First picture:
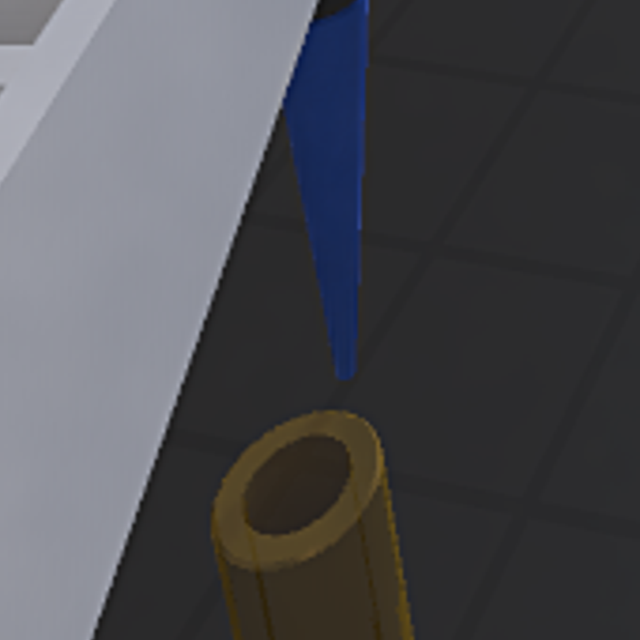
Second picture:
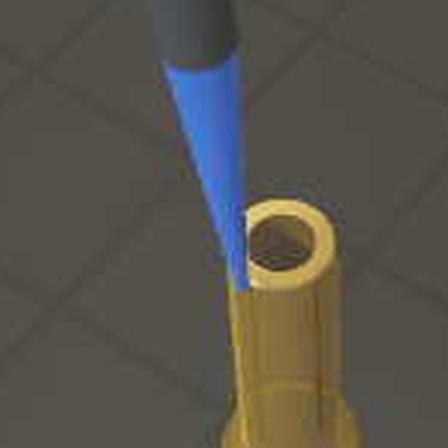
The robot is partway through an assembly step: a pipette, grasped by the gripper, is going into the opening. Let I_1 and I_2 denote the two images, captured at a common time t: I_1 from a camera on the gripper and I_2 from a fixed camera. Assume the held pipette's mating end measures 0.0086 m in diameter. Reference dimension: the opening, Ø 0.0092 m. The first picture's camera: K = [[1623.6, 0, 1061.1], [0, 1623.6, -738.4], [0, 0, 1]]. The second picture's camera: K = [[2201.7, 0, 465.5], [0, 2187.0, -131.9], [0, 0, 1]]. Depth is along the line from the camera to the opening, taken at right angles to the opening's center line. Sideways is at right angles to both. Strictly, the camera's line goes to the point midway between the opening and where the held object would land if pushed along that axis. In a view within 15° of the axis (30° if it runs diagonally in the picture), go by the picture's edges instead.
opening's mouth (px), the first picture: [297, 483]
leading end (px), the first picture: [346, 372]
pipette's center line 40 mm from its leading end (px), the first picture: [320, 41]
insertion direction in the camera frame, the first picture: [0.00, 0.96, 0.29]
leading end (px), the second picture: [242, 285]
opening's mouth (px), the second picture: [281, 242]
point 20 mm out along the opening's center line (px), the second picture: [276, 148]
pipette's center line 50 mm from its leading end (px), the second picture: [194, 19]
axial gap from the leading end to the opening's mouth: 2.0 mm
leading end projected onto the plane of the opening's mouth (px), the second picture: [243, 294]
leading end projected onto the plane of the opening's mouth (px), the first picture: [348, 388]
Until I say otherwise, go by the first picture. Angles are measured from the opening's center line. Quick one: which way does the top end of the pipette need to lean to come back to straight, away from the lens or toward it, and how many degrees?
Away from the lens, 2°
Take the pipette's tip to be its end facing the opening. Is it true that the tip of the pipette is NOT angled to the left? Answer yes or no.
no
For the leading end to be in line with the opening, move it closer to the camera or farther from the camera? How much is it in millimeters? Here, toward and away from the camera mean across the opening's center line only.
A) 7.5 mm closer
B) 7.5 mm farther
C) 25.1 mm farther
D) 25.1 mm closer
A
